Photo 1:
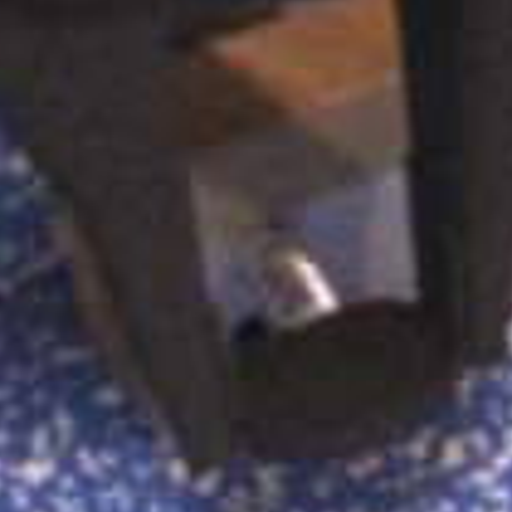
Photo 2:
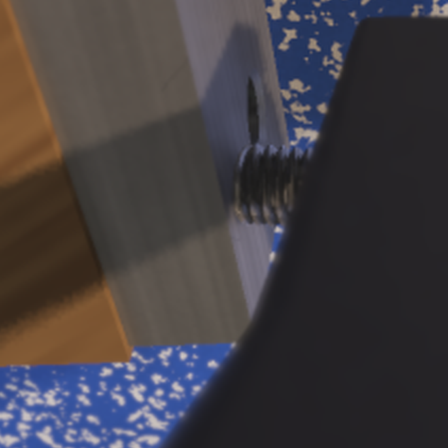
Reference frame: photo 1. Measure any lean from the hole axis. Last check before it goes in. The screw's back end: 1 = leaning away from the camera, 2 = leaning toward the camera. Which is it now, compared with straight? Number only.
2
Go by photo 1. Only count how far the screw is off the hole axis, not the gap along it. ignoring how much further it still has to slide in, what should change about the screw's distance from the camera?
make it farther
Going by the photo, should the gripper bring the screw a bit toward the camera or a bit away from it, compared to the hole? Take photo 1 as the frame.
A bit away from the camera, 12.5 mm.
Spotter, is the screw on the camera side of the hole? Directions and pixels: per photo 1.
Yes
